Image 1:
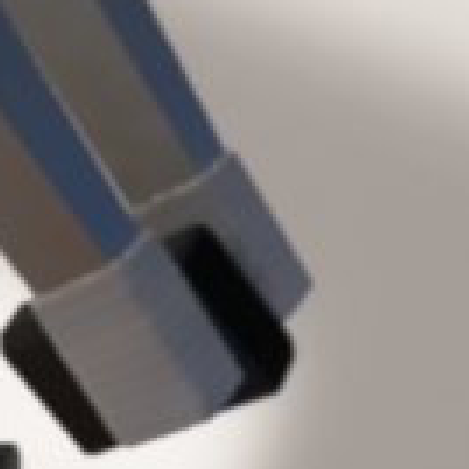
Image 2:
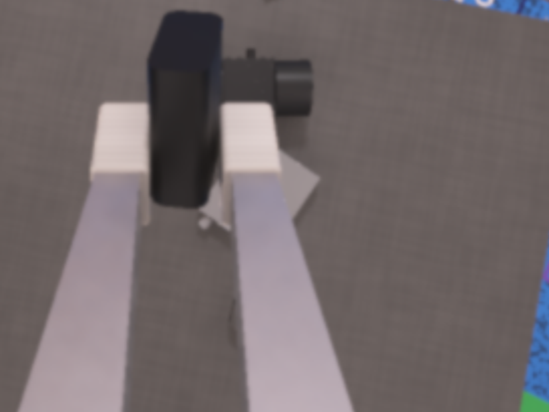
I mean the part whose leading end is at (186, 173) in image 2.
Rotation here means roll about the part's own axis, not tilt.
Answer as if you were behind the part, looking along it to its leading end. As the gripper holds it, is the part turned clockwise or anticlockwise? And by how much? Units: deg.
Clockwise, 9°
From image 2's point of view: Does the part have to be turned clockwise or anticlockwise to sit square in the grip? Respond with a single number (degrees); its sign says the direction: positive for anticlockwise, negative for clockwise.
9
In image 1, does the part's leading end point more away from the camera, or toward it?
Toward
